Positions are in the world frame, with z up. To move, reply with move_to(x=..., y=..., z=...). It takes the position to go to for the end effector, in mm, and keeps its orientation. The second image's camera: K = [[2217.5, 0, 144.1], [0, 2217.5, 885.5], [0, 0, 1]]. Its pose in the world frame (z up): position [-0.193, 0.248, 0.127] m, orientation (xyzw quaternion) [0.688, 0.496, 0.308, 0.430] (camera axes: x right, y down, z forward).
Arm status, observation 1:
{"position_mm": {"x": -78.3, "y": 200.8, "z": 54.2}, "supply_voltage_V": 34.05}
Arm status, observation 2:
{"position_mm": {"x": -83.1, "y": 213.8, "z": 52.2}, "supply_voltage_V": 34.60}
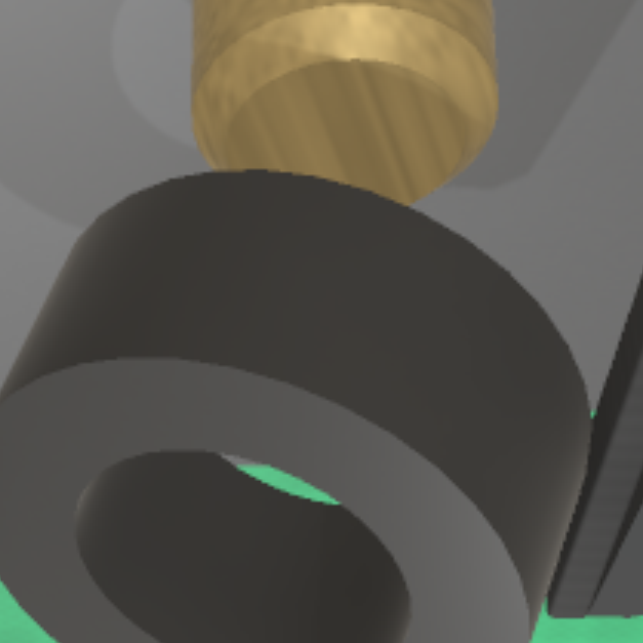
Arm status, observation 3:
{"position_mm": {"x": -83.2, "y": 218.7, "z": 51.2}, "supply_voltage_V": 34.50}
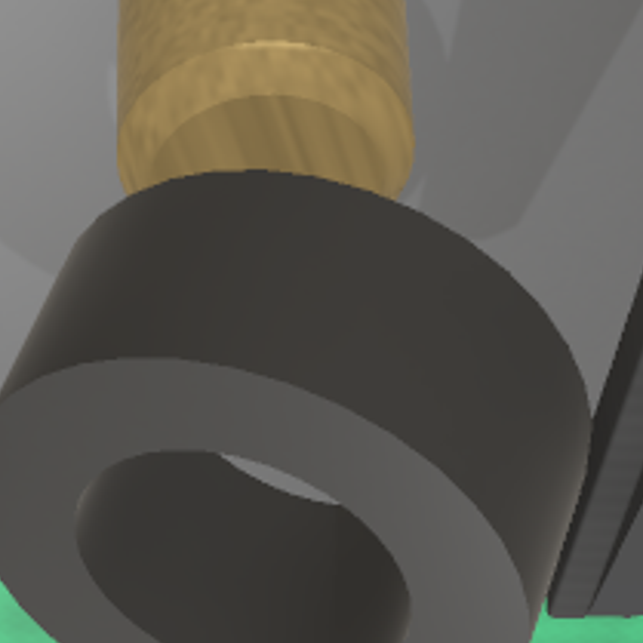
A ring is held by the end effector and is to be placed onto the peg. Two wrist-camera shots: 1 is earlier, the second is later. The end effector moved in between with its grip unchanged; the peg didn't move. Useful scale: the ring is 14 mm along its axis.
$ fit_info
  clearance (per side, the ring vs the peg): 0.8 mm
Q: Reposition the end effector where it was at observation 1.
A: move_to(x=-78.3, y=200.8, z=54.2)
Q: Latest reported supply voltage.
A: 34.50 V
